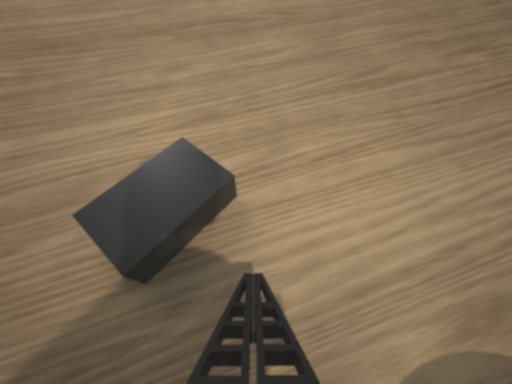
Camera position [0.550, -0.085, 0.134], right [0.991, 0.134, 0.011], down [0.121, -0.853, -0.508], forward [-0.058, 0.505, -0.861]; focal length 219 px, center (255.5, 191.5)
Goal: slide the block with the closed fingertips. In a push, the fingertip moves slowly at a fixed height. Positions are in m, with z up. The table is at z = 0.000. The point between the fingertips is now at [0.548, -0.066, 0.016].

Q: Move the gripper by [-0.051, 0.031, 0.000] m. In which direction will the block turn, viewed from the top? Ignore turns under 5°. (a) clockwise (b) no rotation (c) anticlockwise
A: b
